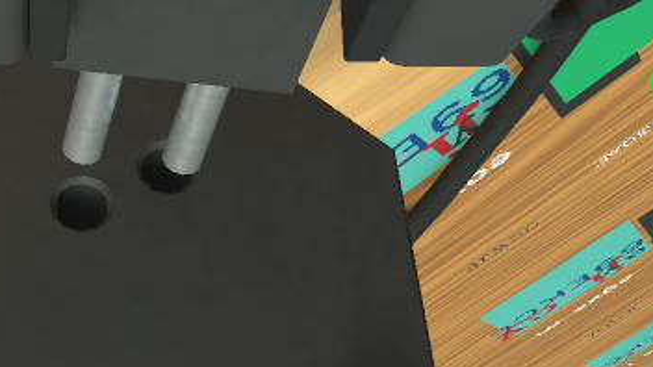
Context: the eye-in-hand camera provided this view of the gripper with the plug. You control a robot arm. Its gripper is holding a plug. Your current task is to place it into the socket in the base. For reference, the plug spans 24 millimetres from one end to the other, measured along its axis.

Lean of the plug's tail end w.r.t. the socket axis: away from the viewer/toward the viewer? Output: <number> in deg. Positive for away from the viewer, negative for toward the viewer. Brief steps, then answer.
If it were straight, the plug would be seen about 34° from end-on
It's seen about 48° from end-on
Its tail end leans 48 - 34 = 14° away from the viewer, so its leading end points toward the viewer
Answer: +14

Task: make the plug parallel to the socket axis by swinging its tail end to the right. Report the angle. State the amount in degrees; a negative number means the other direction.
-6

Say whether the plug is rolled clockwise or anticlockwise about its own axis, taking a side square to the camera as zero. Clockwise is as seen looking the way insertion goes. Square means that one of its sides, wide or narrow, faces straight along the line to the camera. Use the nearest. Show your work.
Across its leading end, its midline runs from (63, 147) to (199, 161)
Square to the camera, that would run from (65, 134) to (199, 175)
So it's rolled about 16° anticlockwise
Answer: anticlockwise

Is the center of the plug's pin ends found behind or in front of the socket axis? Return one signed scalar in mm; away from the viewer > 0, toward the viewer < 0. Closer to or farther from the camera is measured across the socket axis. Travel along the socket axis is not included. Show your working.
Leading end at (131, 154), socket at (125, 185)
Gap along the axis ≈ 4.8 mm
Pushed straight in, it lands at (126, 188)
Its miss has a component of 3.2 px toward the viewer
Scale that way ≈ 10.57 px/mm
Offset = 3.2 / 10.57 = 0.3 mm
Answer: -0.3

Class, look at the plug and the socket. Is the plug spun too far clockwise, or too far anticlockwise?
clockwise

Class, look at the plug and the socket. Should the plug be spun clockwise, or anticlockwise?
anticlockwise
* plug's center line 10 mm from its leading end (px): (164, 50)
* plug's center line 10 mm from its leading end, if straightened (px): (145, 72)
